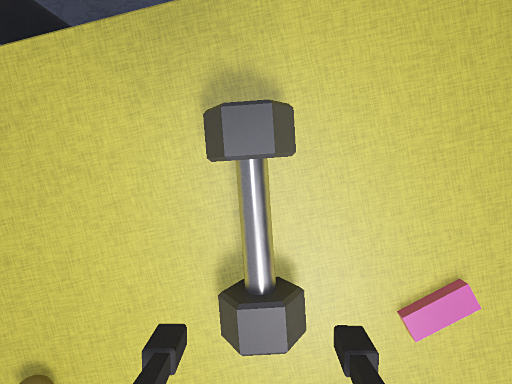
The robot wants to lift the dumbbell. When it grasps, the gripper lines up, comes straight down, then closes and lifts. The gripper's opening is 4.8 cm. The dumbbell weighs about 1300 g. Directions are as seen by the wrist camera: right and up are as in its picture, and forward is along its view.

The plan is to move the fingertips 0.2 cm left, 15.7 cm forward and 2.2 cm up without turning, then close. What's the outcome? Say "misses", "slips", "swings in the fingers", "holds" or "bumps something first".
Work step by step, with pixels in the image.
Open fingertips: (224, 225) and (286, 225)
Their height above the table: 2.5 cm
Way in: clear.
The fingers overlap it by 1.6 cm from their tips.
Width at the pads: 2.4 cm
Once gripped, the pads press on it head-on.
Weight: about 1300 g
Center of mass: (256, 225), 0.1 cm horizontally from the middle of where it's gripped
The pads can hold that.
Answer: holds

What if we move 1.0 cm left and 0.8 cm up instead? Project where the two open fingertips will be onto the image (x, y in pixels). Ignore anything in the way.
(157, 309) and (303, 311)

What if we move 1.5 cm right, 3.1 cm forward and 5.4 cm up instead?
(238, 174) and (354, 175)
